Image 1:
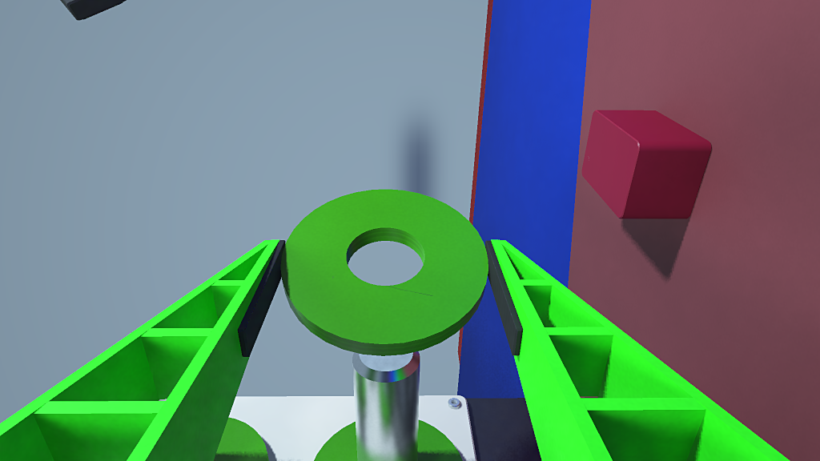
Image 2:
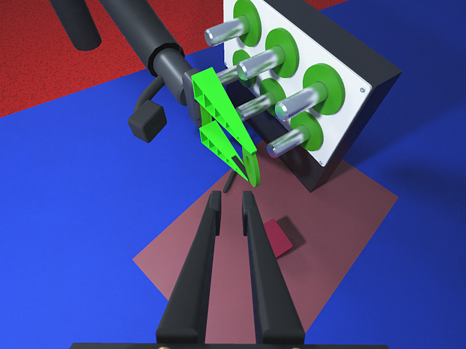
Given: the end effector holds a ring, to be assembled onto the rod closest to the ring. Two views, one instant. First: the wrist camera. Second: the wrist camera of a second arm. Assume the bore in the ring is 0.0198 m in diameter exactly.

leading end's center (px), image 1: (385, 268)
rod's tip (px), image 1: (386, 352)
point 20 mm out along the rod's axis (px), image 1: (385, 292)
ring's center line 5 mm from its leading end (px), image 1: (385, 255)
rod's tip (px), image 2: (270, 151)
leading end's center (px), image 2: (253, 163)
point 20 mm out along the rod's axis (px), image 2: (256, 159)
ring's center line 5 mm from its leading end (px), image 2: (248, 164)
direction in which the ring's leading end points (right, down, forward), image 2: [0.96, -0.23, 0.13]
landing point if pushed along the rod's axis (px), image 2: (271, 152)
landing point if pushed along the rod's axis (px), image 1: (386, 347)
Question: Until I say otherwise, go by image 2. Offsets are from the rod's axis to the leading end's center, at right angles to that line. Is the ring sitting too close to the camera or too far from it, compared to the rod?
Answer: Too close
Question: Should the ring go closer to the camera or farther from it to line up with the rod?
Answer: Farther
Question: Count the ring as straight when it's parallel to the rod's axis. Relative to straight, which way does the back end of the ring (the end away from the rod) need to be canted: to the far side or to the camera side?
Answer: Camera side
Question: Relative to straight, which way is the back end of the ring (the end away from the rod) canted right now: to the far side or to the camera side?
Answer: Far side
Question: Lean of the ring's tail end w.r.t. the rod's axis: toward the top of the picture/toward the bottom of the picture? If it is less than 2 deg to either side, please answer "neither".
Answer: up
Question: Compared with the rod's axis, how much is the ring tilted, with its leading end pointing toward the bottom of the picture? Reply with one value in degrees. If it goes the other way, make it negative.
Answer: +16
